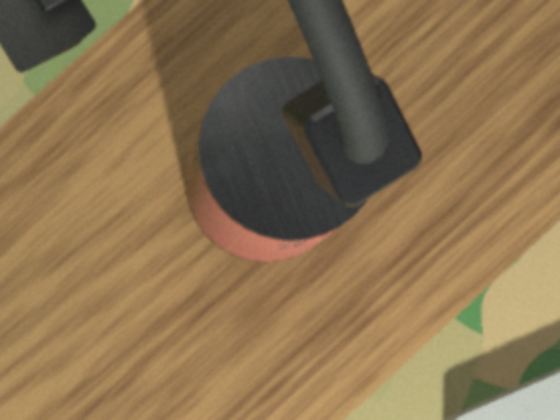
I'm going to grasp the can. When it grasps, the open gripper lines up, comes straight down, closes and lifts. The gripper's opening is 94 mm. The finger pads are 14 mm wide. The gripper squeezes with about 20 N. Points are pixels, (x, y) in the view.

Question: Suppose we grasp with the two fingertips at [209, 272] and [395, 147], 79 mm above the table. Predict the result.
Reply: It's held firmly, and lifts cleanly.
